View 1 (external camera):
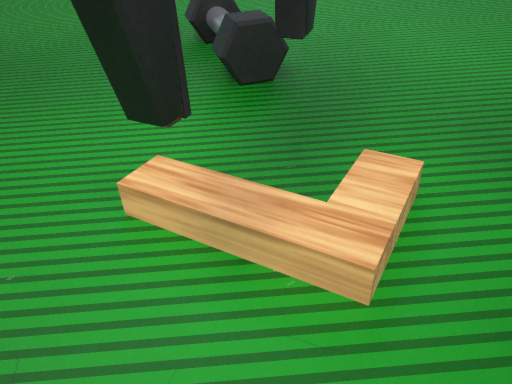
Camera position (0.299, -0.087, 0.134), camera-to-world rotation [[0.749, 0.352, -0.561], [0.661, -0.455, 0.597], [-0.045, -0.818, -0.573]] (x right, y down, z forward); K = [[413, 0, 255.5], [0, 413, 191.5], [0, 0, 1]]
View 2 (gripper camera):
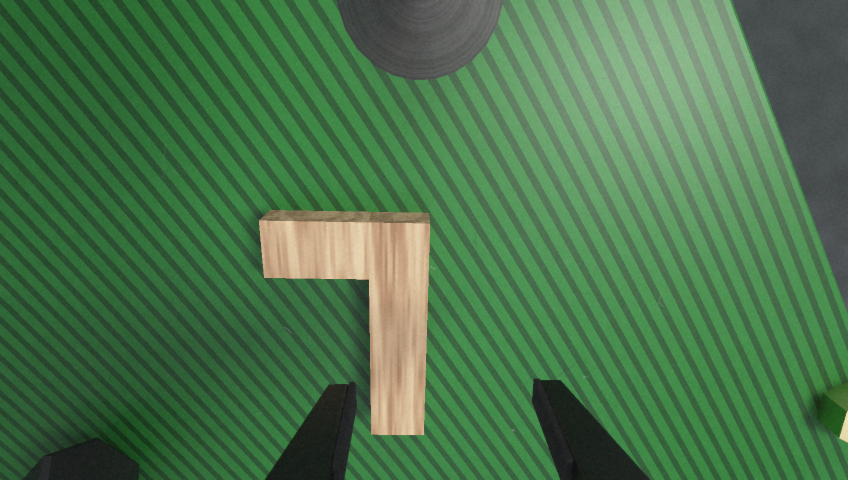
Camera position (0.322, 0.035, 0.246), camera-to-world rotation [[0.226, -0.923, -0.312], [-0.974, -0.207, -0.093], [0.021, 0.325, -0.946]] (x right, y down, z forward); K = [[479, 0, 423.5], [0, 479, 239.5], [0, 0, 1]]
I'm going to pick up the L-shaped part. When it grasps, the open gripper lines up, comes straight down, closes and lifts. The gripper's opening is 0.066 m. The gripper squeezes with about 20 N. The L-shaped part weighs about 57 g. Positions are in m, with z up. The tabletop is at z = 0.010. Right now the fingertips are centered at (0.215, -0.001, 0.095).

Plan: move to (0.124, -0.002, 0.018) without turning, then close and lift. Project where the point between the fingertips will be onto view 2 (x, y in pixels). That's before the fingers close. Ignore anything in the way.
(401, 439)

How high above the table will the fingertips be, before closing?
0.008 m

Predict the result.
The fingers miss it, and close on air.

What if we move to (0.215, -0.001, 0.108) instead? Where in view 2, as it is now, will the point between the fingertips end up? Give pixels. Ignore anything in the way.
(447, 415)

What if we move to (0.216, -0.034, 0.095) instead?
(530, 405)

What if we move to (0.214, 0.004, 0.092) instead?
(432, 388)
